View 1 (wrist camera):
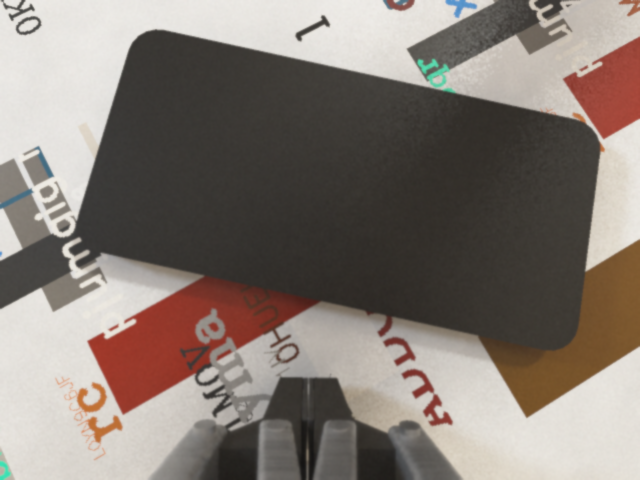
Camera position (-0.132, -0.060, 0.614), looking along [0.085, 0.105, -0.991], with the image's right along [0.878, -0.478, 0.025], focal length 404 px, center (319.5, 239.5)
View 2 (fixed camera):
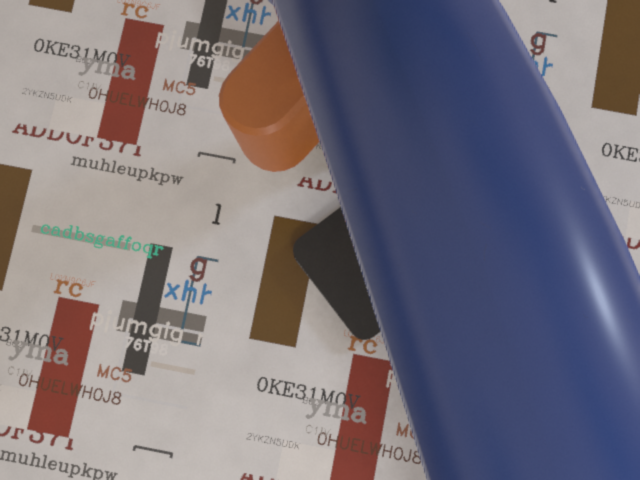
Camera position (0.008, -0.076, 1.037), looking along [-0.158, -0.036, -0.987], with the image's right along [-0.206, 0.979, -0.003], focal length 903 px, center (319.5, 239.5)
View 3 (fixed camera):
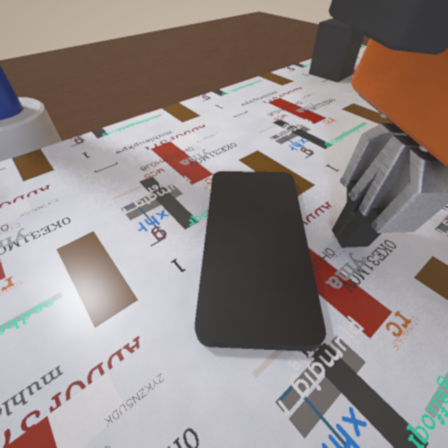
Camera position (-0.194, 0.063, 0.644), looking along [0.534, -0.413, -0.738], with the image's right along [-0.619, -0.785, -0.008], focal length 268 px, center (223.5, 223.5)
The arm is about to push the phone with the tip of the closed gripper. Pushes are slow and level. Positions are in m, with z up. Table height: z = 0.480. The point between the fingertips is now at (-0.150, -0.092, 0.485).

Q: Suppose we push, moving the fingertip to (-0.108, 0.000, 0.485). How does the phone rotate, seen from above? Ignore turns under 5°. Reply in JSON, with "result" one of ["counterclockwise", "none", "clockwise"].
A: {"result": "clockwise"}

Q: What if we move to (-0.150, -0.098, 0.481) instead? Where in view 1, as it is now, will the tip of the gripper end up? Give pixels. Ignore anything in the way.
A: (317, 429)
